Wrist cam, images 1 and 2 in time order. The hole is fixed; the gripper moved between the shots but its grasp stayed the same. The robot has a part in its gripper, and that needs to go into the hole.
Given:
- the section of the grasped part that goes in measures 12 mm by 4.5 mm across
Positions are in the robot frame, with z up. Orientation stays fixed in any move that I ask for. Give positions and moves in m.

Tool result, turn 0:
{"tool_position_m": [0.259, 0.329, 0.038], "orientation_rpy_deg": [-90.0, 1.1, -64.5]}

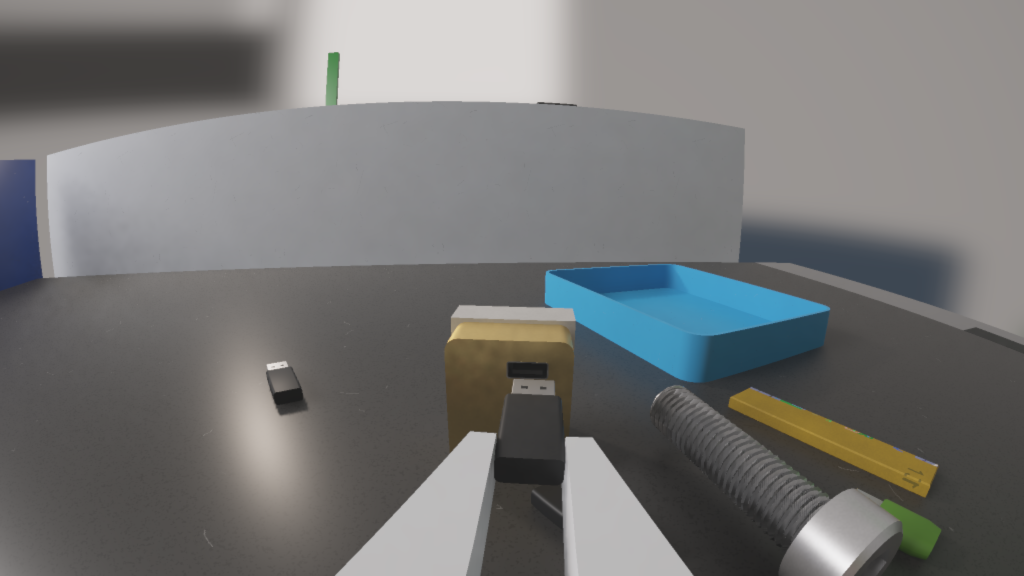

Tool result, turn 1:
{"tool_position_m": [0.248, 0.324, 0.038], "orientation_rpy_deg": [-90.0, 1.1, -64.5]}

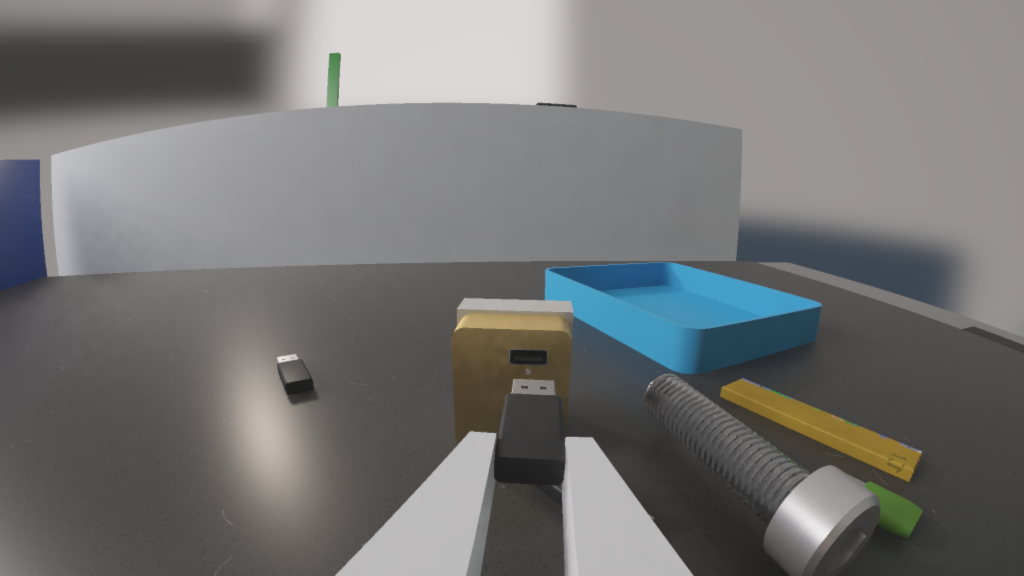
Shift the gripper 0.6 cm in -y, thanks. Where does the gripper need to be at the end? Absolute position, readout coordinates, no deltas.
[0.248, 0.318, 0.038]
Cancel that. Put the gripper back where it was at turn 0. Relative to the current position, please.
[0.011, 0.005, 0.000]
